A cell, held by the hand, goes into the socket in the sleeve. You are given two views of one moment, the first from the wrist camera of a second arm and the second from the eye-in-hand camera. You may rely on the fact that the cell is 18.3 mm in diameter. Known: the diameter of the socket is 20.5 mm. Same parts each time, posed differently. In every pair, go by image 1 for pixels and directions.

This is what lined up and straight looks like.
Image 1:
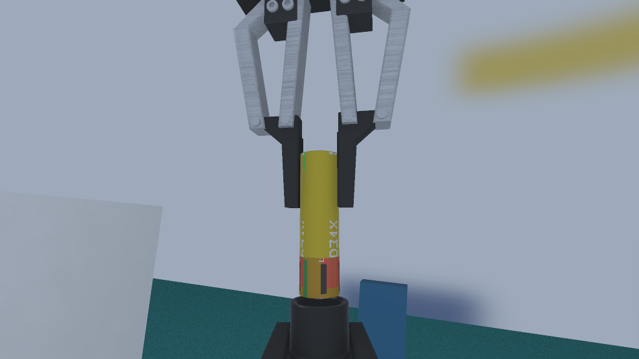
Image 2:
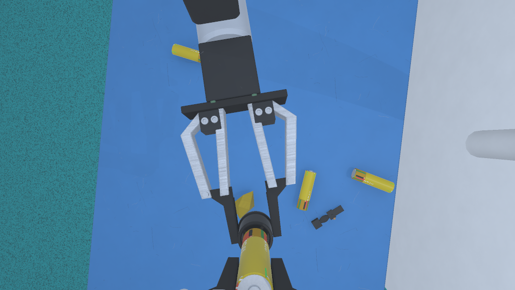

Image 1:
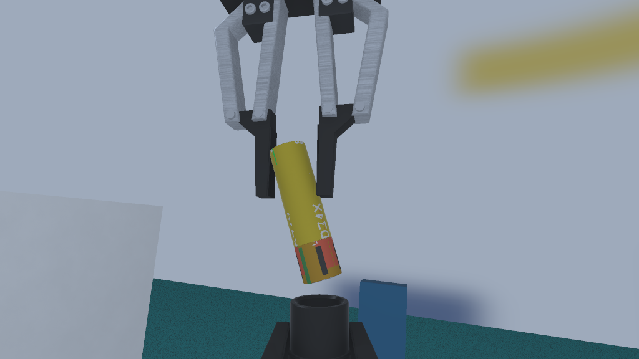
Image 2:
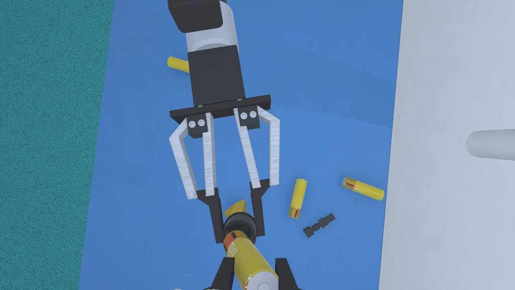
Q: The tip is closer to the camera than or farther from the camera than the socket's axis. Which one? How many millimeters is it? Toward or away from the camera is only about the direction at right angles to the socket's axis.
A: Farther, 0.8 mm

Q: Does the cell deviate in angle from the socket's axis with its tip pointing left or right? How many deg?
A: Right, 16 degrees

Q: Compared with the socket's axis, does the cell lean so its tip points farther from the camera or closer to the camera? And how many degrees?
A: Closer, 4 degrees

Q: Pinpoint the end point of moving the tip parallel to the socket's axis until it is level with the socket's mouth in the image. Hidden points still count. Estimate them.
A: (323, 300)

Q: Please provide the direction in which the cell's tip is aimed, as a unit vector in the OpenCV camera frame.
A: [0.27, 0.94, -0.20]

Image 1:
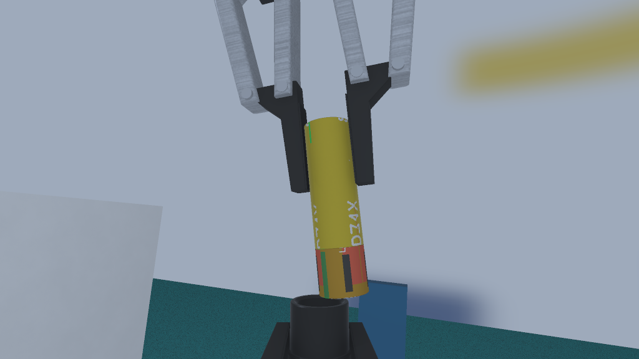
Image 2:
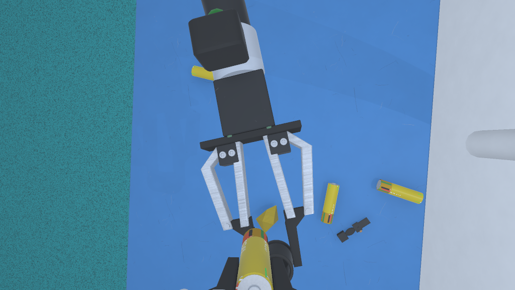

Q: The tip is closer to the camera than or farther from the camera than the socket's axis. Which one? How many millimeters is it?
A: Closer, 28.2 mm

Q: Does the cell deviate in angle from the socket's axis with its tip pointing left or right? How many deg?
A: Right, 5 degrees

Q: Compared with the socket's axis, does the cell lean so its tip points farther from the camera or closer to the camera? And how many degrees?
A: Closer, 1 degree

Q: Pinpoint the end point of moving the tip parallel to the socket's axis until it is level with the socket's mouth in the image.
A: (344, 318)

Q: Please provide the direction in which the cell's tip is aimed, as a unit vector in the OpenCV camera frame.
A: [0.09, 0.98, -0.15]

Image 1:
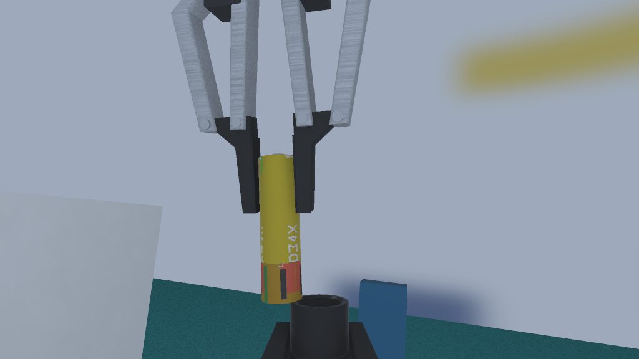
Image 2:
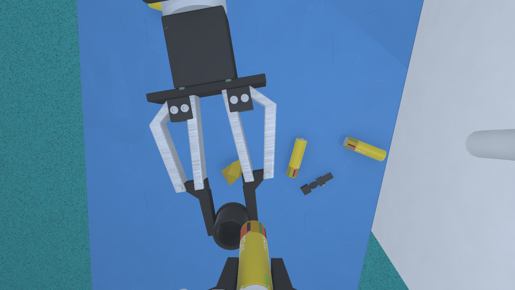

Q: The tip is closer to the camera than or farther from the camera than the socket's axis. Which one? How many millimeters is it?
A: Farther, 1.1 mm

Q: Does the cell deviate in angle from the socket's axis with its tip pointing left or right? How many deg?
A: Right, 2 degrees

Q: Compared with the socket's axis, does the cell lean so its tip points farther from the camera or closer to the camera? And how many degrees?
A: Farther, 2 degrees

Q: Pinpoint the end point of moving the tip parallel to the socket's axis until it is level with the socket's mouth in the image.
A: (282, 300)

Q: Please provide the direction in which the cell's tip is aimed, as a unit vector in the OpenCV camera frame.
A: [0.04, 0.99, -0.10]

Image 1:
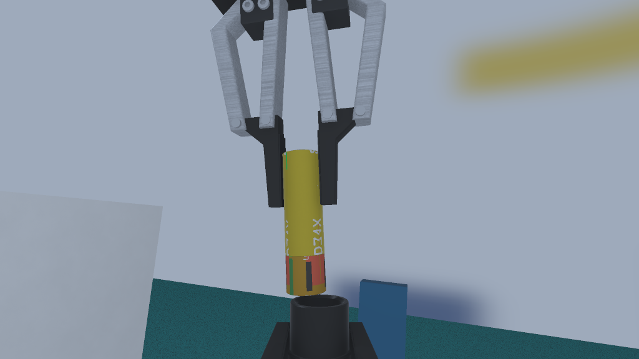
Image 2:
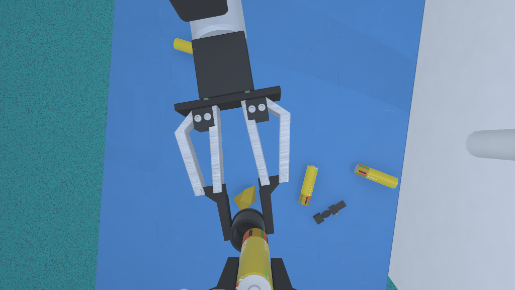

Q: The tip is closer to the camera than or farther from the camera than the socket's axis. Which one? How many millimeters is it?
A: Farther, 2.6 mm

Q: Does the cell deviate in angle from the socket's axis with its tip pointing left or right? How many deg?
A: Right, 2 degrees

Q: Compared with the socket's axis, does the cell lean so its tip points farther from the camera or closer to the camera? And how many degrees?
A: Farther, 1 degree

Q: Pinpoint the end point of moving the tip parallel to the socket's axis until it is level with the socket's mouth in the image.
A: (306, 299)

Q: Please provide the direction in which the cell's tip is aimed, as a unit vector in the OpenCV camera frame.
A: [0.04, 0.99, -0.12]
